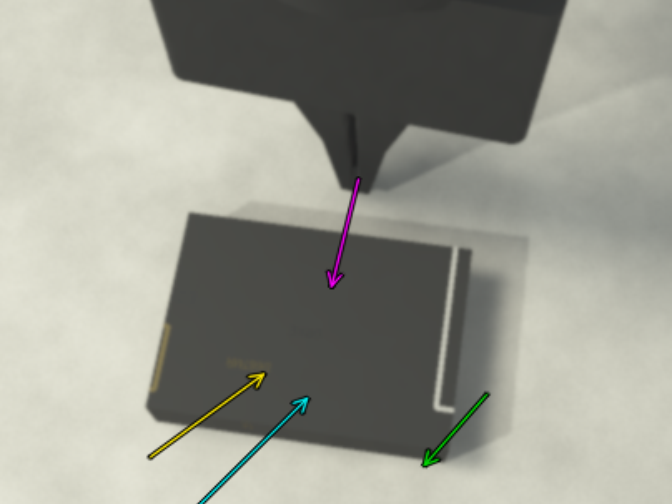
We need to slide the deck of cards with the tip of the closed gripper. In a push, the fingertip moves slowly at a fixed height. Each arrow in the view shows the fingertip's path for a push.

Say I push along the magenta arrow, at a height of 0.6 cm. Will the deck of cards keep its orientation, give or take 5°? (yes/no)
yes
